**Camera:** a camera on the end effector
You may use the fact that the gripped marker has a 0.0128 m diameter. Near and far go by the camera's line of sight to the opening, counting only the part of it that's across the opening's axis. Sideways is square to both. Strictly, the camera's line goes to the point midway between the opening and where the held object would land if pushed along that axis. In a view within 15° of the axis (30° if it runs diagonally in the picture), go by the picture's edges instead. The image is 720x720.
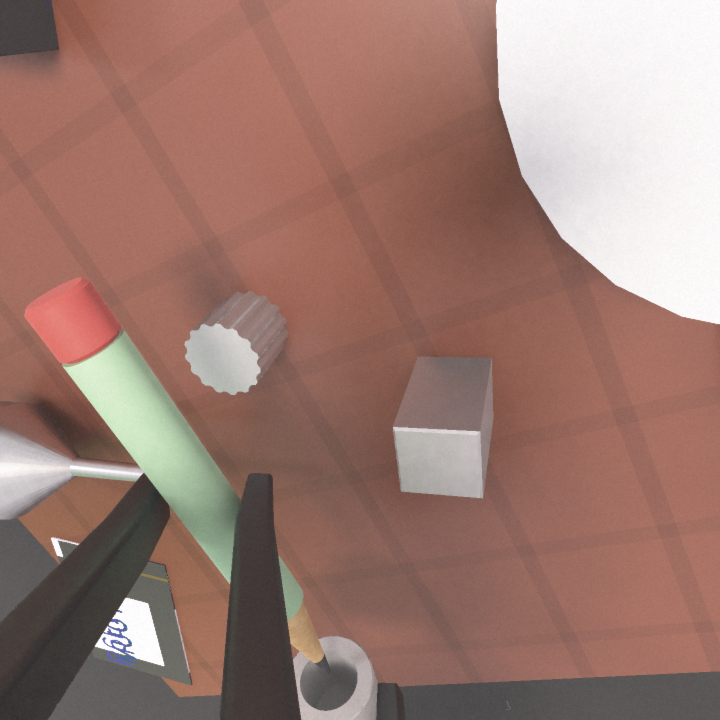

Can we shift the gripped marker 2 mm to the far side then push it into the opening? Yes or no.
No. That move goes the wrong way. Swing the gripped marker's tail end 9 degrees right and 13 degrees to the near side, pivoting on its leading end. Move the gripped marker 2 mm to the near side. Then slide it straight in.
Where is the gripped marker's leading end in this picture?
(328, 671)
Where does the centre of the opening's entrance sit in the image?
(328, 679)
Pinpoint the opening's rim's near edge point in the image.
(340, 706)
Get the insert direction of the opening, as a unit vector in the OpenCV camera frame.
[0.16, 0.78, 0.61]
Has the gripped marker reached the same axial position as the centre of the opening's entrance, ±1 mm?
yes
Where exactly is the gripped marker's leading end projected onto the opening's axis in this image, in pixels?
(328, 678)
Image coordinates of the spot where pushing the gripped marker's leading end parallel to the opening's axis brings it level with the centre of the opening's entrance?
(329, 672)
